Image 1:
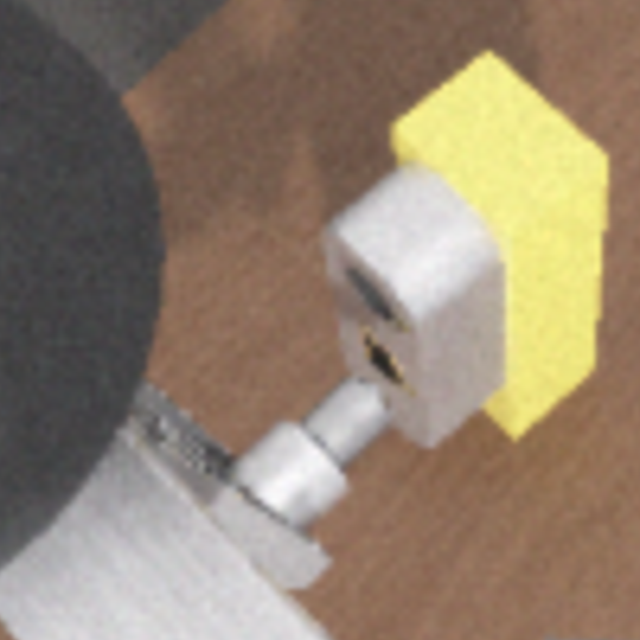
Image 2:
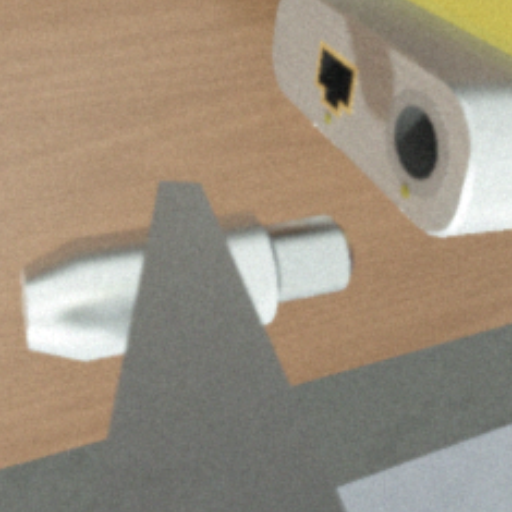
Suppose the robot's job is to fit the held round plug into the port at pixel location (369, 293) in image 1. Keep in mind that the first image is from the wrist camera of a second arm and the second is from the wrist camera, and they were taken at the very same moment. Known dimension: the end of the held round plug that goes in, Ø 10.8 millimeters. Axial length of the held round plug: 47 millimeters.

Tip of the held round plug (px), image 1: [376, 395]
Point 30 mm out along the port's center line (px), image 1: [227, 409]
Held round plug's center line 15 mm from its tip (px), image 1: [308, 460]
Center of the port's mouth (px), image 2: [415, 142]
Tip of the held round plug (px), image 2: [341, 250]
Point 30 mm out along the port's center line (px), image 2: [234, 155]
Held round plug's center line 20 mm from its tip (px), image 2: [216, 272]
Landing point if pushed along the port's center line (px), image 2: [409, 242]
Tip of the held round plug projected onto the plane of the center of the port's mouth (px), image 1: [432, 347]
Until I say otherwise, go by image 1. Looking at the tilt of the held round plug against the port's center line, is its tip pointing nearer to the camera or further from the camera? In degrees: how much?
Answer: 1.4° further
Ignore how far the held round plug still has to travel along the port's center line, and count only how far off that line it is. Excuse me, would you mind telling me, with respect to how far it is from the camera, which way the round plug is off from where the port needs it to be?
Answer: Too near the camera
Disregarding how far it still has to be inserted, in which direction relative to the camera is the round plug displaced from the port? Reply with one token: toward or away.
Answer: toward
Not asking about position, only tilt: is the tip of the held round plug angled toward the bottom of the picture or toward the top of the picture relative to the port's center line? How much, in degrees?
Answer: 3.7° up
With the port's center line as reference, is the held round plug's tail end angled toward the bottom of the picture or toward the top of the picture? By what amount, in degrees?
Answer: 3.7° down
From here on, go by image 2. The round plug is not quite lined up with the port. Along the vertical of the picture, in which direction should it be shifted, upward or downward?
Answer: Upward
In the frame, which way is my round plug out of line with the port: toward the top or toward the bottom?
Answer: bottom
